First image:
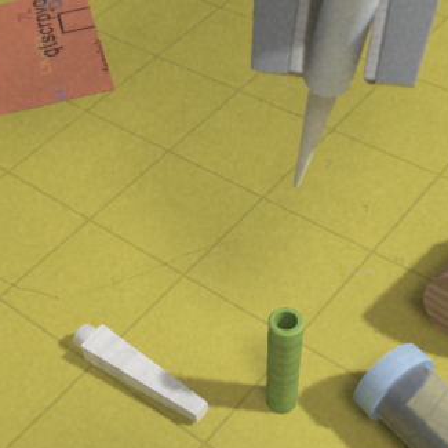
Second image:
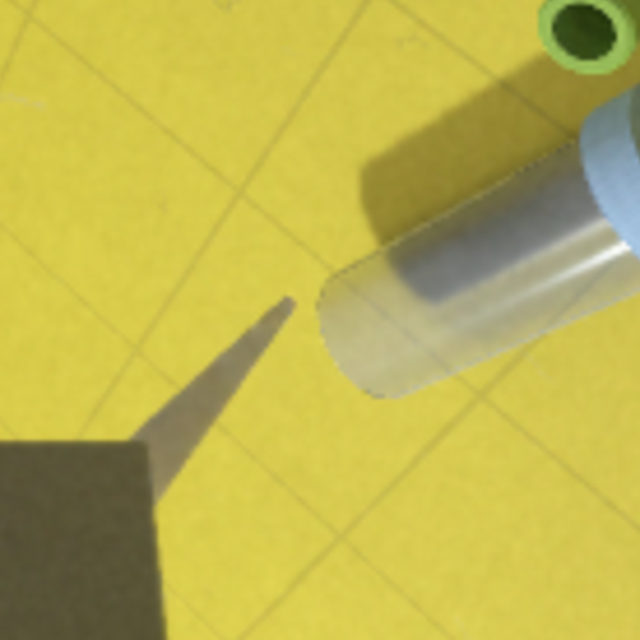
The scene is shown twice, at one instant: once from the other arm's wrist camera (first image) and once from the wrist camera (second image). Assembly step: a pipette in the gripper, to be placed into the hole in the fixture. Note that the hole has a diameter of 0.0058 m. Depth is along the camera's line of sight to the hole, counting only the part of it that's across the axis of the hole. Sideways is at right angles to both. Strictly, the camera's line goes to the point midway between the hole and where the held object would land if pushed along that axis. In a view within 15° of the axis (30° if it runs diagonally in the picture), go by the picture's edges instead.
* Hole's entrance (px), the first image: (286,320)
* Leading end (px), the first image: (295,185)
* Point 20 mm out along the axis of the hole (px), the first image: (289,268)
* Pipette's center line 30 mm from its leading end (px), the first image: (333,58)
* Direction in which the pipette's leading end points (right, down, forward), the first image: [-0.04, 0.49, 0.87]
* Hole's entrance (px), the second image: (583,31)
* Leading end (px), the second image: (290,301)
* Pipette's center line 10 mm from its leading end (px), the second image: (205,397)
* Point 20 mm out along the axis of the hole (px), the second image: (503,126)
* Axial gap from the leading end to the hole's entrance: 48.9 mm
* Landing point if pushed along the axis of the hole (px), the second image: (540,28)
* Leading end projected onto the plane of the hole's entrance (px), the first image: (286,333)
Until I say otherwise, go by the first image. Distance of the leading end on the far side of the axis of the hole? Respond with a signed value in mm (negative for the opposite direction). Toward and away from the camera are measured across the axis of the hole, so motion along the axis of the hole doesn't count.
-4.0
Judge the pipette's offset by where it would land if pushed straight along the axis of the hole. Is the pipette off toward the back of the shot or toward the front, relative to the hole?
Toward the front
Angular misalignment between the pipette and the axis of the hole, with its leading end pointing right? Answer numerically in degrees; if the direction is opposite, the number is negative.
-9
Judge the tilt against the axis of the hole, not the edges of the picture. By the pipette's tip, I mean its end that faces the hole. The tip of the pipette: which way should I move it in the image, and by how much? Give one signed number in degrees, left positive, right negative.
-9°
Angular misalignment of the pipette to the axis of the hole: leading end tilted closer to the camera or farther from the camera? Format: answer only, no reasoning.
Farther
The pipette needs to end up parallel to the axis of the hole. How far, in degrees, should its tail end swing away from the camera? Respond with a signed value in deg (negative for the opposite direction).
+5
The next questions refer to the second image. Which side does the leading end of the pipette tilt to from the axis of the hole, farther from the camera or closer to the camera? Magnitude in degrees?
Closer, 10 degrees
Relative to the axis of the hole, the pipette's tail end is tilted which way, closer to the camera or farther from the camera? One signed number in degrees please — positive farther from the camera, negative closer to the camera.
+10
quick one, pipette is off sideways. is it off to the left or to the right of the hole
to the left
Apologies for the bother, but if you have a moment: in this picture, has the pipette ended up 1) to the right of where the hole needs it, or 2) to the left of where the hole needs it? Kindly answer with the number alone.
2
